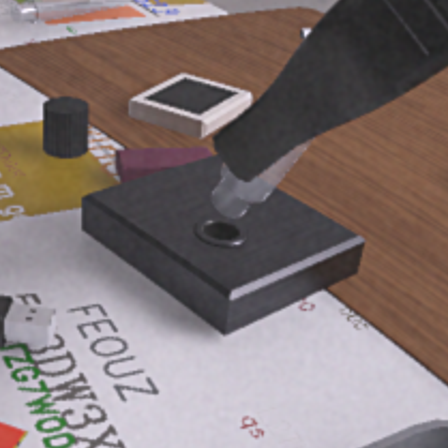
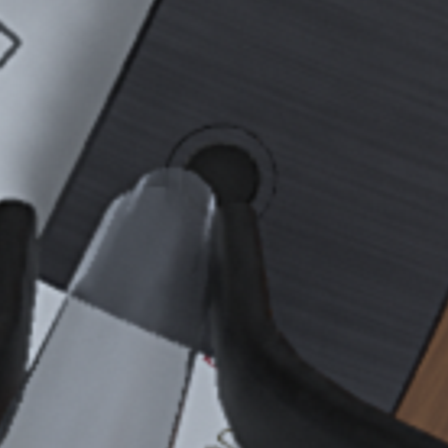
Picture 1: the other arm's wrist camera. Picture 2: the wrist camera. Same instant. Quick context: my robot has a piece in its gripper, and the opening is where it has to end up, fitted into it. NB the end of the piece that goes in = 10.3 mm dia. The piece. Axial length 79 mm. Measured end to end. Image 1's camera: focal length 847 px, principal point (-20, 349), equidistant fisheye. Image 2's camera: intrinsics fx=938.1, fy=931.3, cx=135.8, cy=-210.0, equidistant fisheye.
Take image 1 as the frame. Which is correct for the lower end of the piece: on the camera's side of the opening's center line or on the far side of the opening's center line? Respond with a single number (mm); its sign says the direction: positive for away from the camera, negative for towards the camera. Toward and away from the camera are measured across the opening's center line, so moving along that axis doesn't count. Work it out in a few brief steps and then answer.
Leading end at (227, 204), opening at (221, 229)
Gap along the axis ≈ 12.1 mm
Pushed straight in, it lands at (222, 241)
Its miss has a component of 11.2 px towards the camera
Scale that way ≈ 1.73 px/mm
Offset = 11.2 / 1.73 = 6.5 mm
So: -6.5
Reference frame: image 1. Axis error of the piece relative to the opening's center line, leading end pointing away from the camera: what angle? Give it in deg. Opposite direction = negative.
16
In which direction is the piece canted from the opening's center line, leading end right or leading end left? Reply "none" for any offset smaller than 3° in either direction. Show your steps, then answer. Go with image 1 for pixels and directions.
Leading end at (227, 204)
10 mm back along its center line: (244, 181)
If it were straight, that would be at (230, 171)
The difference has a component of 14.5 px right
At about 3.67 px/mm, that's 14.5 / 3.67 = 4.0 mm
Its rear end leans asin(4.0 / 10) = 24° that way, so its leading end points left
So: left
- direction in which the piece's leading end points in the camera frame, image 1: [-0.26, 0.48, 0.84]
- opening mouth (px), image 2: (220, 178)
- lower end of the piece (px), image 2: (174, 200)
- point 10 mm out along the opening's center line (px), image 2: (220, 179)
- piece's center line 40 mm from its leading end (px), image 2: (104, 394)
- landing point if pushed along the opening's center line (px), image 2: (178, 197)
